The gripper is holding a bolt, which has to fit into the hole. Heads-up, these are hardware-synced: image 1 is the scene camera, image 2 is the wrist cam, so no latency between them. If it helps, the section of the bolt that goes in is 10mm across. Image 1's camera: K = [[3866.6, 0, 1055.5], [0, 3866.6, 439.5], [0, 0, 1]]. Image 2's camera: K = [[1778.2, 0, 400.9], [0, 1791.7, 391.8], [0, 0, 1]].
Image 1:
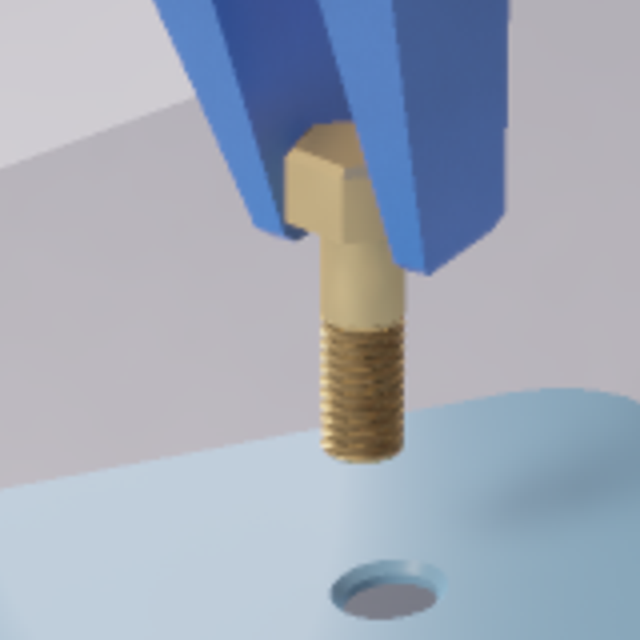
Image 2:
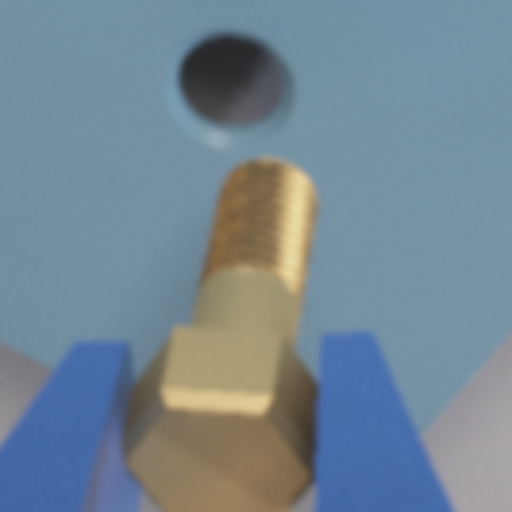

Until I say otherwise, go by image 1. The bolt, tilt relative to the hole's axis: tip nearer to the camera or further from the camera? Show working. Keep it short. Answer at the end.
Tip at [362, 447]
30 mm back along its center line: [363, 211]
If it were straight, that would be at [336, 217]
The difference has a component of 4.4 px further from the camera
At about 3.71 px/mm, that's 4.4 / 3.71 = 1.2 mm
Its rear end leans asin(1.2 / 30) = 2° that way, so its tip points nearer to the camera
Final answer: nearer

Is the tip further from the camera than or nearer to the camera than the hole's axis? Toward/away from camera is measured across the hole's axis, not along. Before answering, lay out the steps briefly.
Image 1: tip at [362, 447], hole at [389, 589]
Image 2: tip at [269, 196], hole at [229, 90]
Let g be the gap along the axis, d the offset away from image 1's camera, and s the offset to the right in image 1
s ≈ -1.3 mm
In image 1 it looks 16.9 mm out along the axis: 0.86 g + 0.51 d = 16.9
In image 2 it looks 5.9 mm across the axis (right is positive): 0.86 d - 0.52 s = 5.9
Solving: g = 16.0 mm, d = 6.1 mm
Final answer: further

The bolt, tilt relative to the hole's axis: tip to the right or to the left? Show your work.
Tip at [362, 447]
30 mm back along its center line: [363, 211]
If it were straight, that would be at [336, 217]
The difference has a component of 27.1 px to the right
At about 8.89 px/mm, that's 27.1 / 8.89 = 3.0 mm
Its rear end leans asin(3.0 / 30) = 6° that way, so its tip points to the left
Final answer: left

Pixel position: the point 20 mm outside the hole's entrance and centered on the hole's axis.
[372, 441]

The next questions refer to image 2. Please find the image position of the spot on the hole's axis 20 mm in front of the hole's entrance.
[210, 186]

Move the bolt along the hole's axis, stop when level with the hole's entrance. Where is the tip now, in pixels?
[280, 119]

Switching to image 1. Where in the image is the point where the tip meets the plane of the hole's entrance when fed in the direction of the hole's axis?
[375, 564]

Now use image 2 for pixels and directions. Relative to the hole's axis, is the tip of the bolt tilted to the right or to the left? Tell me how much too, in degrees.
right, 1°
